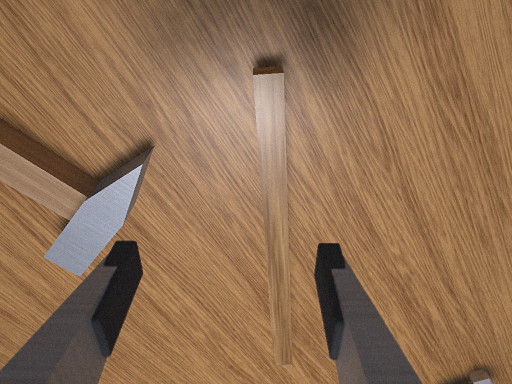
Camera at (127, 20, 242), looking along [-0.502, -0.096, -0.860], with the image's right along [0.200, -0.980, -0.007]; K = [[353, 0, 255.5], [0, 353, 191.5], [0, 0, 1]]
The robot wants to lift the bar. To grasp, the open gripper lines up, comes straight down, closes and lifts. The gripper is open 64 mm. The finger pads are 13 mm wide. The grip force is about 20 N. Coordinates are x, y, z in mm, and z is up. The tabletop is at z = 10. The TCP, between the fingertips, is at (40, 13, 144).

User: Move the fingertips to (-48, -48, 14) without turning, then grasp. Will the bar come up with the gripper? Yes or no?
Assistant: Yes
